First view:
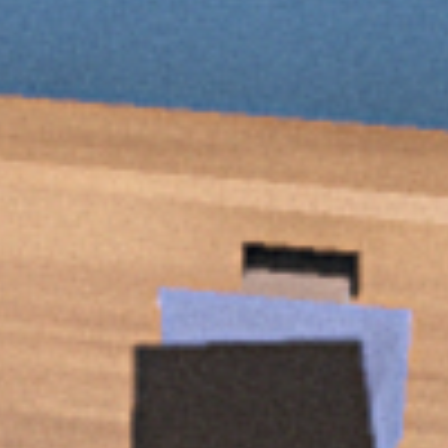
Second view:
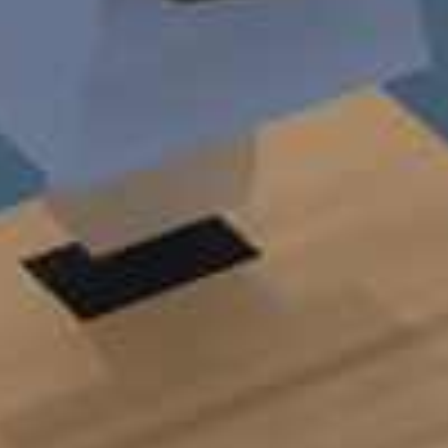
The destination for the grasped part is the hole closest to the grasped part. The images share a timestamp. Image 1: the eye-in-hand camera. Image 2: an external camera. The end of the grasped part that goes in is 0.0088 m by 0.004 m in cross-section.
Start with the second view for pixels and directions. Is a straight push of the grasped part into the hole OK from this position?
Yes. It's lined up and straight, so guide it straight in.
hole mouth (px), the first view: (301,270)
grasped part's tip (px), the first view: (297,292)
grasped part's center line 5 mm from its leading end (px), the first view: (289,332)
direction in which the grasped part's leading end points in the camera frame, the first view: [0.17, -0.66, 0.73]
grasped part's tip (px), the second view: (147,209)
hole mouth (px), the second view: (142,258)
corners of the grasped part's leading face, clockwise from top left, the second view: (47,214), (198,161), (246,203), (94,258)
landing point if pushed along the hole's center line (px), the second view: (142,258)
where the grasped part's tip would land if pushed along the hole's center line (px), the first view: (301,270)
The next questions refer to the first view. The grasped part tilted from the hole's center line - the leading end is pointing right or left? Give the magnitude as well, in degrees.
0 deg
